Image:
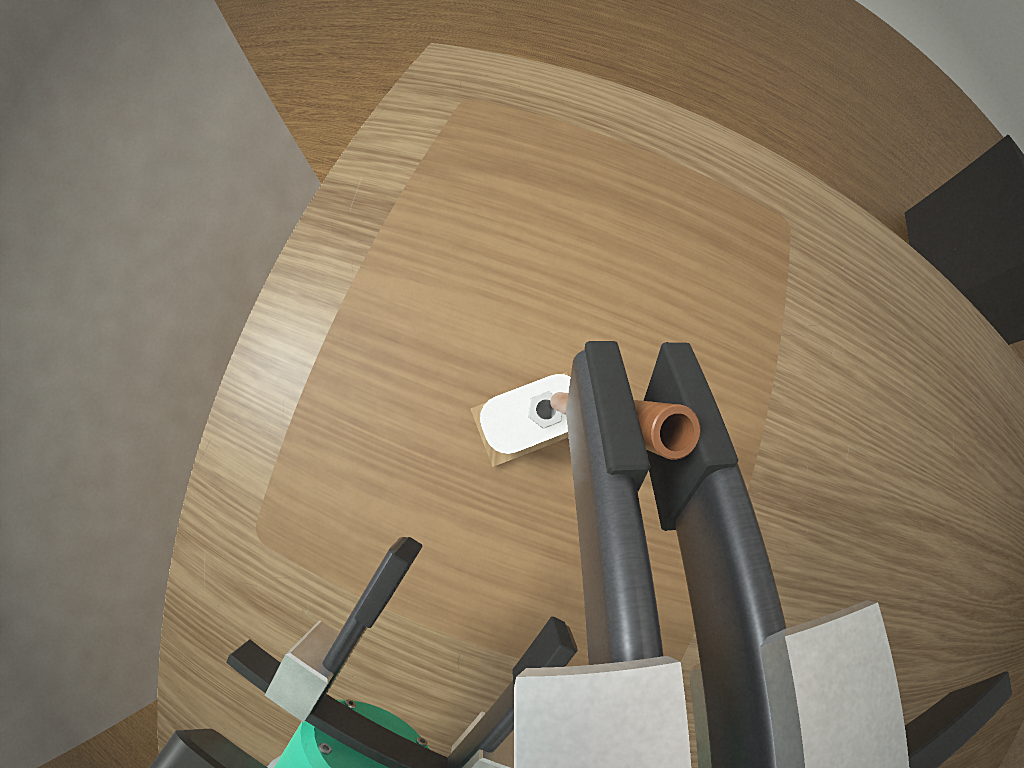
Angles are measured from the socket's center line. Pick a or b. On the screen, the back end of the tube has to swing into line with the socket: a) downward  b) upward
b
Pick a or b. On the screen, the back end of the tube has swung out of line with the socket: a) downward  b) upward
a
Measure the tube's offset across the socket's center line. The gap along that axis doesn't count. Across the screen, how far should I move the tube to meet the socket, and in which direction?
3 mm to the left
